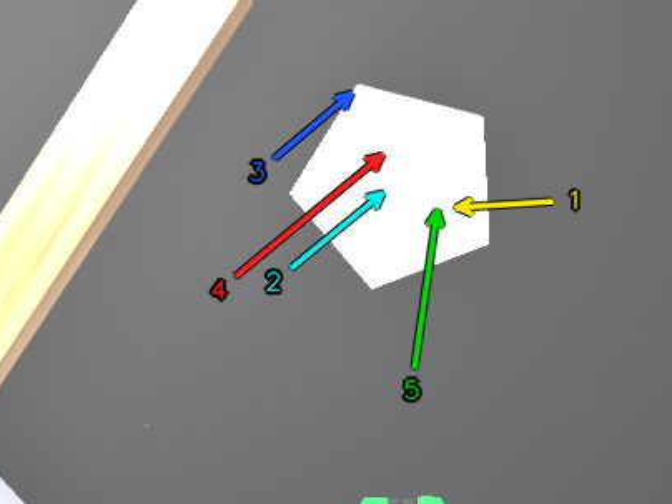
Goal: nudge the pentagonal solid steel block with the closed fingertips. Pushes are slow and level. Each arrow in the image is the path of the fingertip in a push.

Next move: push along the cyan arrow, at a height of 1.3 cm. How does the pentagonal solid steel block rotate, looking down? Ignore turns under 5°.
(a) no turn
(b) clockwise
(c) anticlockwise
a

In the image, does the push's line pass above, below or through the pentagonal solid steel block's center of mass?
Through it

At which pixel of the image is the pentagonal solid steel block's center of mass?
[398, 182]

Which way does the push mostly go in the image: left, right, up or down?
right
